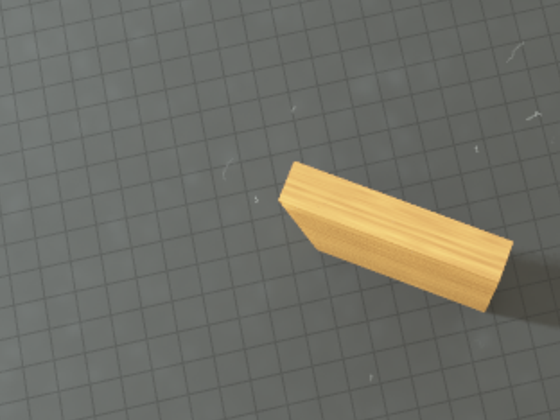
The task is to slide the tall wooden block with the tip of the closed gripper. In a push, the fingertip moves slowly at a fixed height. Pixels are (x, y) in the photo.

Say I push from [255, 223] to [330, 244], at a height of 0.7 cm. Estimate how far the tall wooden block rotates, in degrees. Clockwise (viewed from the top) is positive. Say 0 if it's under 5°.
0
